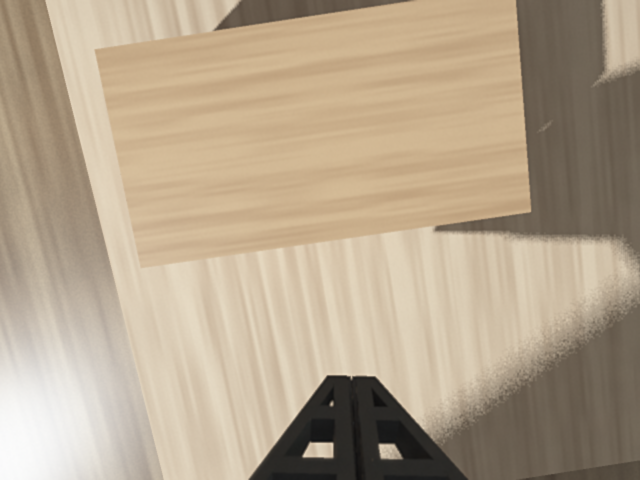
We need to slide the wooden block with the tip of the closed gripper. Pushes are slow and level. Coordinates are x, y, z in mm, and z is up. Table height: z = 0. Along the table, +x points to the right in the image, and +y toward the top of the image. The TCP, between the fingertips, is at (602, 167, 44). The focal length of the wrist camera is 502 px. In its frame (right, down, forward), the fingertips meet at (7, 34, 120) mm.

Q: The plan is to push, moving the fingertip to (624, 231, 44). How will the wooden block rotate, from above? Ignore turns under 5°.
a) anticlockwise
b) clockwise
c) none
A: a

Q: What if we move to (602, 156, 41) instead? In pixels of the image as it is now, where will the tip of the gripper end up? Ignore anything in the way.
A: (349, 415)

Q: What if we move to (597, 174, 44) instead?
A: (329, 351)
